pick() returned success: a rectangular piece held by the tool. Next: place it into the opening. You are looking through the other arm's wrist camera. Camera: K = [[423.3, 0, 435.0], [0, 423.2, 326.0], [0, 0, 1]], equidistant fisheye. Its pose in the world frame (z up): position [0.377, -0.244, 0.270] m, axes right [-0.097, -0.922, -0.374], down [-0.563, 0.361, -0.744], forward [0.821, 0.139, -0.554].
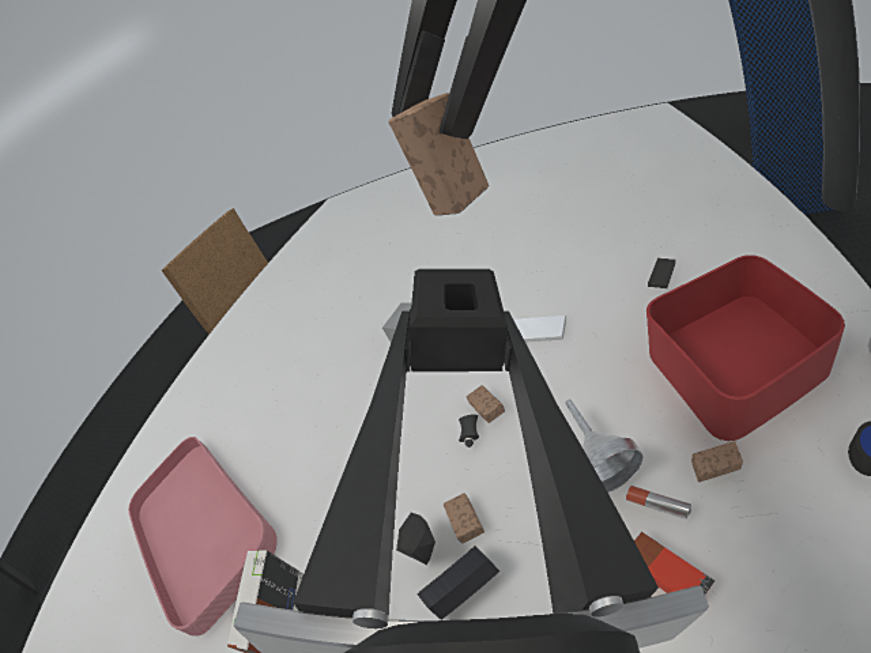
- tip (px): (462, 200)
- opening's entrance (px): (460, 296)
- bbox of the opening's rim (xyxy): [443, 283, 479, 310]
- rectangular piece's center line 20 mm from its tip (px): (436, 143)
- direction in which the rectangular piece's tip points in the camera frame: [0.40, 0.74, 0.53]
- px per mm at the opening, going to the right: 2.7
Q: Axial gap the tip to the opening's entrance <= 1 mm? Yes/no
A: no
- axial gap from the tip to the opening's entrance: 38.6 mm
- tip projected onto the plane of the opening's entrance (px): (459, 306)
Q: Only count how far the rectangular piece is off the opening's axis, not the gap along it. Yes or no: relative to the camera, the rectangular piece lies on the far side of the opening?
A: No
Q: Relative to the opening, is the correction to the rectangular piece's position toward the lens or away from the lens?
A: Away from the lens
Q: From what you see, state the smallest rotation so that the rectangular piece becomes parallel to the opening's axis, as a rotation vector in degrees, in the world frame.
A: [24, -1, -1]
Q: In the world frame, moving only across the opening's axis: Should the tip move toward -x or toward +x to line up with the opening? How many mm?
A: 7.0 mm +x
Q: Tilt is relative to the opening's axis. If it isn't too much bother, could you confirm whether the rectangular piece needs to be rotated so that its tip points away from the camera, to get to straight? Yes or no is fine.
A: No
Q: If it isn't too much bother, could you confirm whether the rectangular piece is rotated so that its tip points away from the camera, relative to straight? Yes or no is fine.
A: Yes
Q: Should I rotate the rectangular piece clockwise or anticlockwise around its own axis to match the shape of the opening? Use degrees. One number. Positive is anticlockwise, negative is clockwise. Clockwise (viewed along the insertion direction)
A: 39
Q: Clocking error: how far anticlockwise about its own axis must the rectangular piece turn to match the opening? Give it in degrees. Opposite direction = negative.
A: 39
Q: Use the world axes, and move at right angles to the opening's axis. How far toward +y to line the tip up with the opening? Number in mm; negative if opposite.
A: -1.5
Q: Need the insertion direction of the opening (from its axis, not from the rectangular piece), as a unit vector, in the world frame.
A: [0.00, 0.38, -0.93]
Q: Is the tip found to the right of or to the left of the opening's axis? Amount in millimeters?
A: 0.4 mm left
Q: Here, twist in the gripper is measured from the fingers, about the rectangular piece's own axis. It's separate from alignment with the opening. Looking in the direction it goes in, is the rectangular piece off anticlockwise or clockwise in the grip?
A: anticlockwise
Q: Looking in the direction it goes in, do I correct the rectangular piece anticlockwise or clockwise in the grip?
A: clockwise
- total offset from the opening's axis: 7.2 mm
